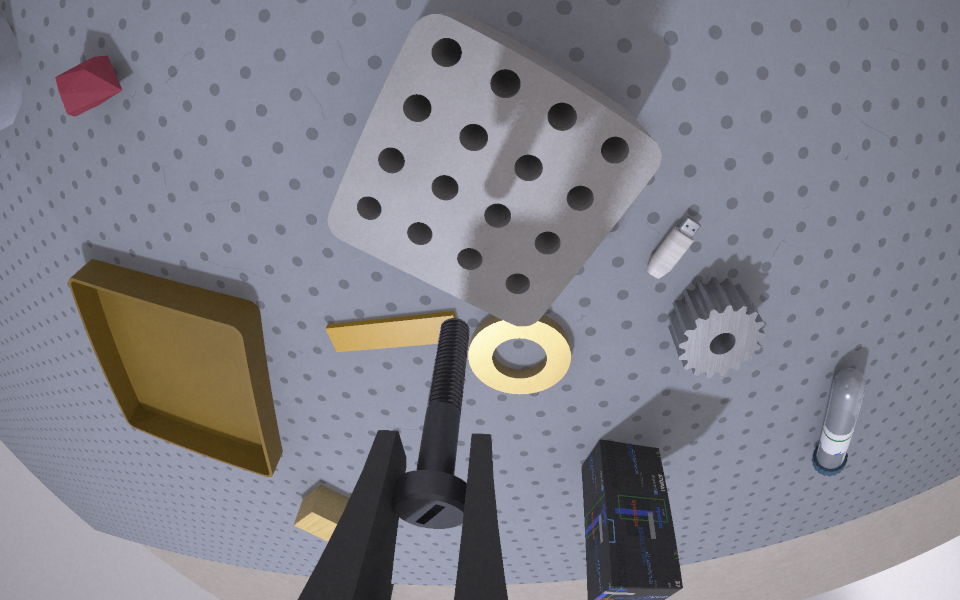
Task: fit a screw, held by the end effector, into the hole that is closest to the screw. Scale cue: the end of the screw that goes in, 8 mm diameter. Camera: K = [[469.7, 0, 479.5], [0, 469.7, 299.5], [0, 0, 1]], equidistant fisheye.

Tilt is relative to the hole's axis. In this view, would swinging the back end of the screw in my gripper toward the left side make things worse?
No
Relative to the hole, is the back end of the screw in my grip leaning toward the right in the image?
Yes
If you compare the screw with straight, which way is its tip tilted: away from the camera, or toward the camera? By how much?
Toward the camera, 3 degrees
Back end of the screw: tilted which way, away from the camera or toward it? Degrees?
Away from the camera, 3°
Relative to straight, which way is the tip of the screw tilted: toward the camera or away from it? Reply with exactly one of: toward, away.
toward
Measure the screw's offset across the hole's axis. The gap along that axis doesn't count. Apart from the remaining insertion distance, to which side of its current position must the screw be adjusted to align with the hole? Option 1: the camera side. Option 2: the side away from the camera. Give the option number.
2
